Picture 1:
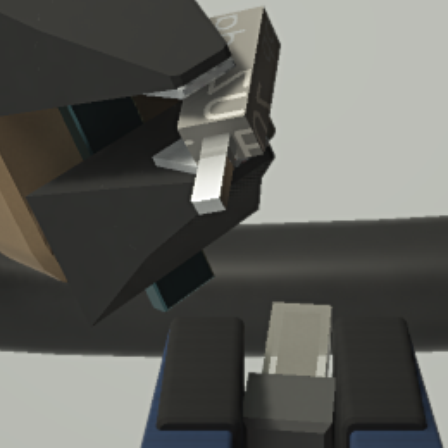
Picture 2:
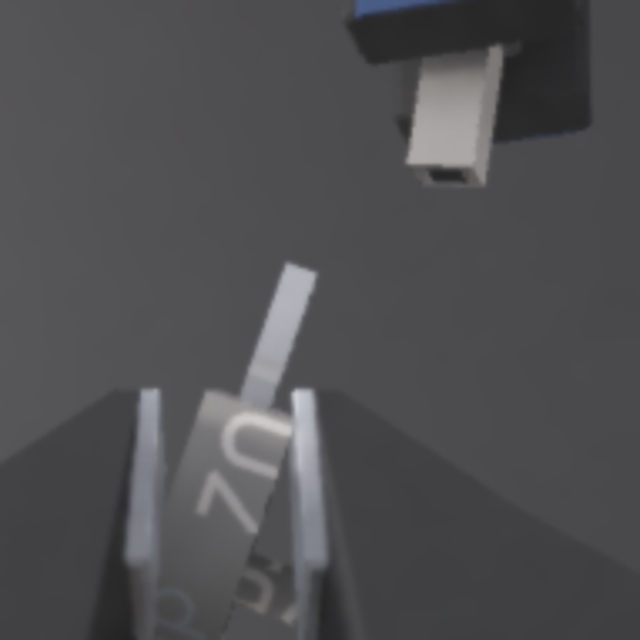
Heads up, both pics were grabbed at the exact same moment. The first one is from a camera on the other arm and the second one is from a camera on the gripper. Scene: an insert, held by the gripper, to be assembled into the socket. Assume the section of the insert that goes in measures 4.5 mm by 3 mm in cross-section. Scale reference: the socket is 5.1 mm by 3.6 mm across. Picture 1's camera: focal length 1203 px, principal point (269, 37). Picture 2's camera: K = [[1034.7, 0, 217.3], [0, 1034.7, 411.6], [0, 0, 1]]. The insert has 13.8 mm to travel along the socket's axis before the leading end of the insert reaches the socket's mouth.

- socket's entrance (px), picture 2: (446, 176)

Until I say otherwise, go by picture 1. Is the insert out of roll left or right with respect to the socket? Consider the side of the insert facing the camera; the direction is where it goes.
left

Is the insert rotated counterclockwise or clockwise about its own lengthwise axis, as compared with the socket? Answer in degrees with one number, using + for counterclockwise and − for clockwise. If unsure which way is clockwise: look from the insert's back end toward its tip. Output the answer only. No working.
-18

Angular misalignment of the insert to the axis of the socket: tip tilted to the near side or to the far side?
far side
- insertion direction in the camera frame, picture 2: [0.15, -0.99, 0.02]
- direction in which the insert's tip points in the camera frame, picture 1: [-0.10, 0.63, -0.77]
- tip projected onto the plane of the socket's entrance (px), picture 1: (193, 264)
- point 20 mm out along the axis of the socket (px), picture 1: (313, 235)
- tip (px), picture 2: (302, 270)
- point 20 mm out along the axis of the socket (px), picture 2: (419, 363)

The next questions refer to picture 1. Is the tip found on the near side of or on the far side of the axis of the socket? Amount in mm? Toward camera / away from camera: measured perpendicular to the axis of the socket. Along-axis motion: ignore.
6.4 mm to the near side

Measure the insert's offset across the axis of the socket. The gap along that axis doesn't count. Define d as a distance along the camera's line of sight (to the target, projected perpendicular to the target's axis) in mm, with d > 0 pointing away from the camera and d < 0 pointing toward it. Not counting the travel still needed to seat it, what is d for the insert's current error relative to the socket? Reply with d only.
-6.4
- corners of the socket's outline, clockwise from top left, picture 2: (424, 168), (459, 169), (467, 183), (434, 182)
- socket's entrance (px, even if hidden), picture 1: (302, 322)

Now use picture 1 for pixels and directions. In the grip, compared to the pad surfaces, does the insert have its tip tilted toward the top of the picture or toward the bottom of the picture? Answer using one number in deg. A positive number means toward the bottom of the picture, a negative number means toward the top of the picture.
19
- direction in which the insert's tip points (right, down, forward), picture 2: [0.33, -0.94, -0.06]
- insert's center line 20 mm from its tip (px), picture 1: (225, 113)
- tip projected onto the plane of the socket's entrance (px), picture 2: (323, 128)

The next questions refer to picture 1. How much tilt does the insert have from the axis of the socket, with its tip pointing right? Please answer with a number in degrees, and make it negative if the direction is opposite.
2

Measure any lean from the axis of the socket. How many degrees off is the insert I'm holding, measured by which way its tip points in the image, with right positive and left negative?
2°
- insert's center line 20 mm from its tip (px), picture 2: (232, 468)

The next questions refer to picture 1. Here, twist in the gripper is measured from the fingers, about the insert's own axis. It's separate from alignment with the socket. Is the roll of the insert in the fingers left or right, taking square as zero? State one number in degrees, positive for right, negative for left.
6
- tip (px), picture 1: (208, 205)
